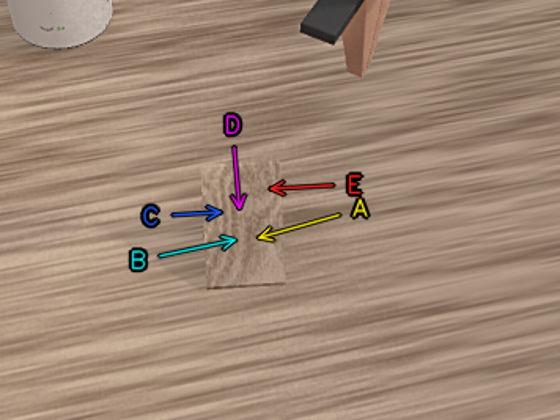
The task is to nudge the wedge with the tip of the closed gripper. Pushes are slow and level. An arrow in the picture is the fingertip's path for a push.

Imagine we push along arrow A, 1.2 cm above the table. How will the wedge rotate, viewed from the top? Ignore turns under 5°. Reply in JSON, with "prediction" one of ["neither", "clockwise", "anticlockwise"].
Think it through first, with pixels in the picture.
The push goes from [339, 214] to [259, 237].
In the picture, it goes mostly left.
The center of mass is at [242, 221].
The push's line passes below the center of mass.
Pushing left, below the center of mass, turns it clockwise.
Answer: {"prediction": "clockwise"}
